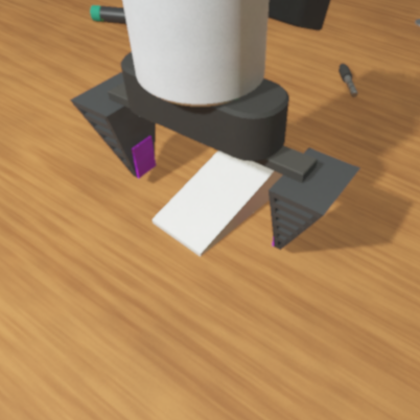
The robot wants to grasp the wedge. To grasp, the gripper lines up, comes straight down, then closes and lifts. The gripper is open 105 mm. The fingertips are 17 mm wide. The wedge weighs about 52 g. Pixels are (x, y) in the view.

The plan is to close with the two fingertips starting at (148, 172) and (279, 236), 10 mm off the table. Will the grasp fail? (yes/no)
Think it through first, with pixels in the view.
Way in: clear.
The fingers overlap it by 5 mm from their tips.
Width at the pads: 43 mm
Once gripped, the pads press on it about 15° from head-on.
Weight: about 52 g
Center of mass: (233, 184), 22 mm horizontally from the middle of where it's gripped
The pads can hold that.
Answer: no
